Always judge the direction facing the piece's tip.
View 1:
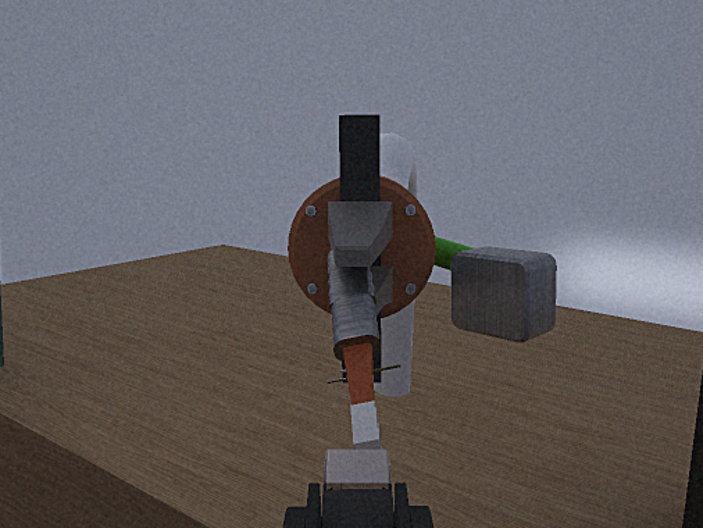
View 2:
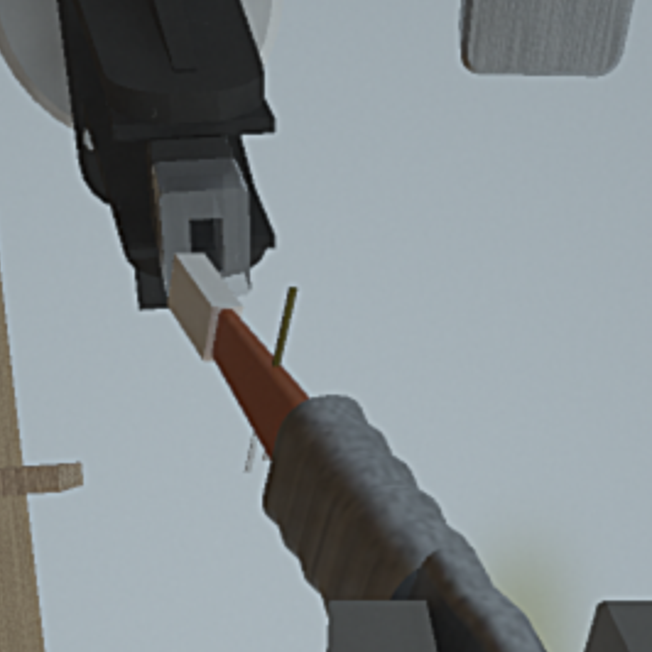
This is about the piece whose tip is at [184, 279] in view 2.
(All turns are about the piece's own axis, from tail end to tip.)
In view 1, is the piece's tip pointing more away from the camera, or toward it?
Toward

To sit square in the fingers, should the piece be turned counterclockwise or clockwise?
Clockwise

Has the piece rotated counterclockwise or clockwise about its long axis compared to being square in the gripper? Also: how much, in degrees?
13 deg counterclockwise
